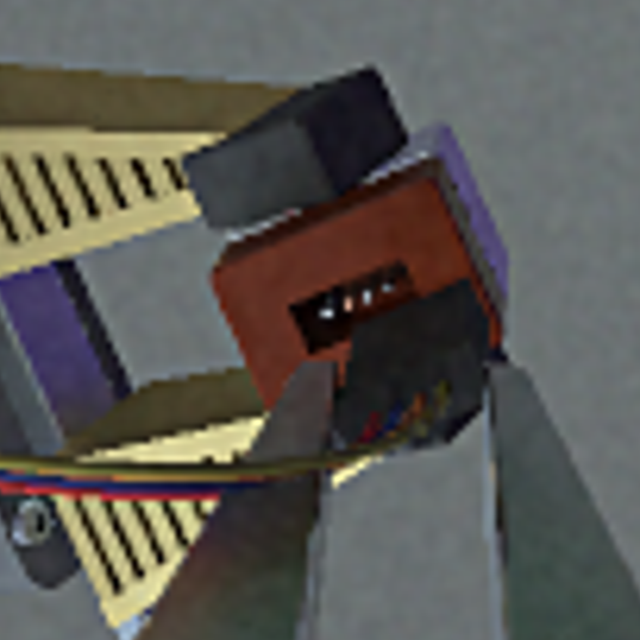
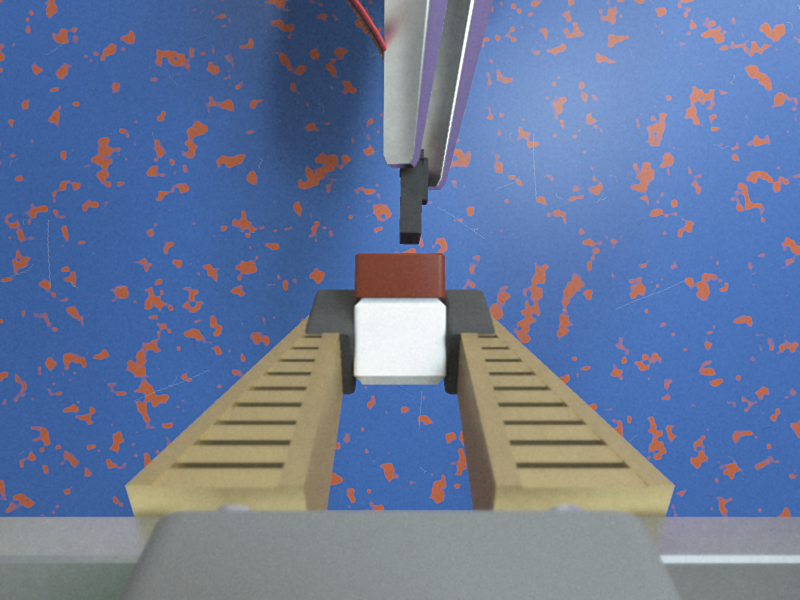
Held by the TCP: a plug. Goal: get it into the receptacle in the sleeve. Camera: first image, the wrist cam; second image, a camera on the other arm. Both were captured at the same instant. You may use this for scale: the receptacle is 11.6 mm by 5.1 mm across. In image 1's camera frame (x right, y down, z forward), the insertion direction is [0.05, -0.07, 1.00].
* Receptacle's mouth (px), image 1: (355, 306)
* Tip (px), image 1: (422, 323)
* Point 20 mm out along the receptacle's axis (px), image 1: (330, 385)
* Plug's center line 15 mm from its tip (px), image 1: (413, 387)
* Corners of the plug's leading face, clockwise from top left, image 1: (355, 325), (468, 275), (490, 321), (377, 371)
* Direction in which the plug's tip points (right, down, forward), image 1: [0.04, -0.09, 1.00]
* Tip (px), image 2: (409, 239)
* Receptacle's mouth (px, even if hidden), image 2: (400, 262)
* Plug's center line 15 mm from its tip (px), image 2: (411, 172)
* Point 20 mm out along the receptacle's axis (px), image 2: (400, 167)
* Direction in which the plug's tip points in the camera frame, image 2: [-0.02, 0.99, -0.10]
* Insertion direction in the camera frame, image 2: [0.00, 1.00, -0.09]
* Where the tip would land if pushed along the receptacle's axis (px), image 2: (409, 267)
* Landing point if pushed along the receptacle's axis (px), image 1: (427, 301)
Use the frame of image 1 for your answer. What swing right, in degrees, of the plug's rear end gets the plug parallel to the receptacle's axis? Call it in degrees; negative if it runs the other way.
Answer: -1
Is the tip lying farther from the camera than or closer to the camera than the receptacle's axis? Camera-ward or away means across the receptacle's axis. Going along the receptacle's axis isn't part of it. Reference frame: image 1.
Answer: Closer
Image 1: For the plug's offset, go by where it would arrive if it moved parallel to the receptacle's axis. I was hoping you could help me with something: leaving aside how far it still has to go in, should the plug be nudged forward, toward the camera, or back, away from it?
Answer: back
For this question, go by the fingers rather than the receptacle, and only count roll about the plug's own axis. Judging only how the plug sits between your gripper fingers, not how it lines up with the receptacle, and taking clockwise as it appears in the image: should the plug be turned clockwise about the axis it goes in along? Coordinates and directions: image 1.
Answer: Yes
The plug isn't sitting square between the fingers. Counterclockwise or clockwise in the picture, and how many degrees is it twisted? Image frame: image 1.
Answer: Counterclockwise, 27°
